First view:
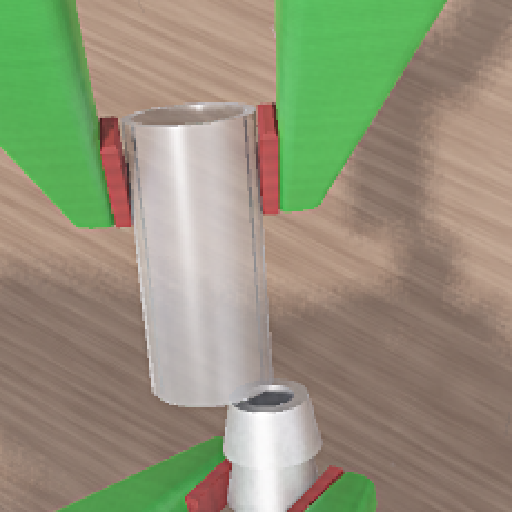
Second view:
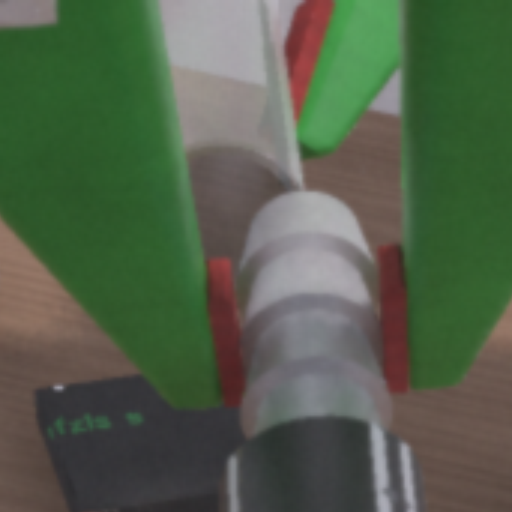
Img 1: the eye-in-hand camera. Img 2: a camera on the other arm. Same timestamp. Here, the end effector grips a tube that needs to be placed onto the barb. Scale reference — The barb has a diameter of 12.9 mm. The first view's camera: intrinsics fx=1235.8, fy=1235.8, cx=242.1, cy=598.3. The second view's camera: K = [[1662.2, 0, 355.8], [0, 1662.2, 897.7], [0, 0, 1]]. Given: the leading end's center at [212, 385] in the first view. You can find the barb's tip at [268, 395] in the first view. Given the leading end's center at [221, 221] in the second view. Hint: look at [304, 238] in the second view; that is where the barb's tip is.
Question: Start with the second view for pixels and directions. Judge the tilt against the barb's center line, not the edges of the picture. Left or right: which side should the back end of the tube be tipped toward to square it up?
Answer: Right

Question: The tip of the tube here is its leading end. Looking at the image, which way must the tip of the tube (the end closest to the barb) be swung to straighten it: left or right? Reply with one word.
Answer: left

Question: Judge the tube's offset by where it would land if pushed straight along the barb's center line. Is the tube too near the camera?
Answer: Yes

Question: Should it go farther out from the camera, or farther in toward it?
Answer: Farther out from the camera, 2 mm.

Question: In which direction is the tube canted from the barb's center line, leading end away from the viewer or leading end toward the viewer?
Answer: Toward

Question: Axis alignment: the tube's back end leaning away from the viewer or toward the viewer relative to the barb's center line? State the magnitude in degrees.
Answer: Away, 3.4 degrees

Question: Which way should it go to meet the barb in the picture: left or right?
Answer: Right

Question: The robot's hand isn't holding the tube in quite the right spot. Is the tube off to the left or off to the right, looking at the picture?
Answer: It's off to the left.
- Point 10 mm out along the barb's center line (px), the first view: [263, 320]
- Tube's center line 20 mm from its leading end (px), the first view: [198, 227]
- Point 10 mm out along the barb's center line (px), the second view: [299, 165]
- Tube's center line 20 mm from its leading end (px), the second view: [208, 92]
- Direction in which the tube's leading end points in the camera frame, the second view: [0.10, 0.84, -0.53]
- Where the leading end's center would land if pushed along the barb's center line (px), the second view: [221, 226]
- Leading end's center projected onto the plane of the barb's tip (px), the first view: [213, 390]
